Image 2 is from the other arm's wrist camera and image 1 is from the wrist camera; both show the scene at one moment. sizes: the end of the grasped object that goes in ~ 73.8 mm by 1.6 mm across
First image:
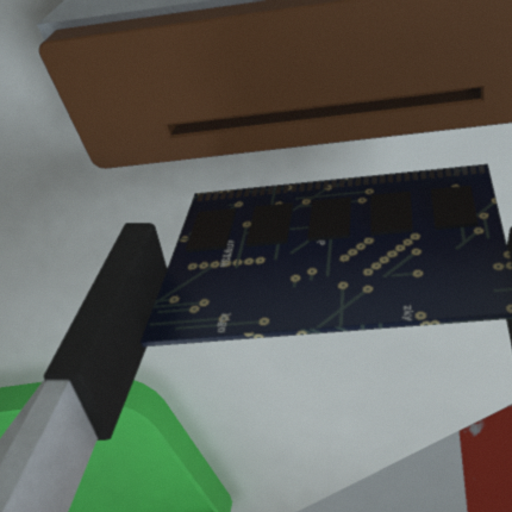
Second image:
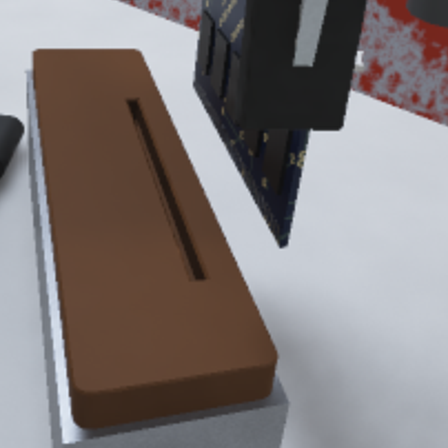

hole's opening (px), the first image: [320, 113]
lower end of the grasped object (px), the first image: [338, 180]
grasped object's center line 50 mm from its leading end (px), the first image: [326, 328]
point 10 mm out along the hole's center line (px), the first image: [317, 134]
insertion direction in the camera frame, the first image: [0.03, -0.67, 0.74]
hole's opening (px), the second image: [159, 171]
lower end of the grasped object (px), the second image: [231, 153]
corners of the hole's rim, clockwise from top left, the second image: [127, 100], [137, 99], [206, 276], [191, 277]
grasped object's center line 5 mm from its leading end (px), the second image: [234, 134]
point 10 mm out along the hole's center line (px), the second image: [162, 132]
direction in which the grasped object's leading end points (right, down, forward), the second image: [-0.14, 0.88, 0.45]
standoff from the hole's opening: 2.9 mm
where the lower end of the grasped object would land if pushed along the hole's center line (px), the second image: [230, 163]
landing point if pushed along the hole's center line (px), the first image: [339, 174]
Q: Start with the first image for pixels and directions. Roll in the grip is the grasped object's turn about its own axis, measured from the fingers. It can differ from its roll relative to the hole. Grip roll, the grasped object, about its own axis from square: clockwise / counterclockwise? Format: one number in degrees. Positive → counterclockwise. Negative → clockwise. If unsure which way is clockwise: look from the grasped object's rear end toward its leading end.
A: 6.6
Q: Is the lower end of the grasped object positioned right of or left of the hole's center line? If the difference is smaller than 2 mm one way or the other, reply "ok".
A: right
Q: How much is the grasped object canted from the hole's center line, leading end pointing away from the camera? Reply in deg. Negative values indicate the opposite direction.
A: -1.0
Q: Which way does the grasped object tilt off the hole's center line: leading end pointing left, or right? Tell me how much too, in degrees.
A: left, 0.7 degrees
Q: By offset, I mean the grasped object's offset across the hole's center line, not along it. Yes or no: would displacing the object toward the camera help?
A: Yes
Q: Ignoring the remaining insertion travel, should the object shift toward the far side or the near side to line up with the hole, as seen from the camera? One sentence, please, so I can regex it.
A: It should shift toward the near side.
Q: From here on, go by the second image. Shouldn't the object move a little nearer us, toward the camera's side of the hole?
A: Yes
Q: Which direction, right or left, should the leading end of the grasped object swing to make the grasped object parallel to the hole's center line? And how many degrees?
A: right, 1.0 degrees
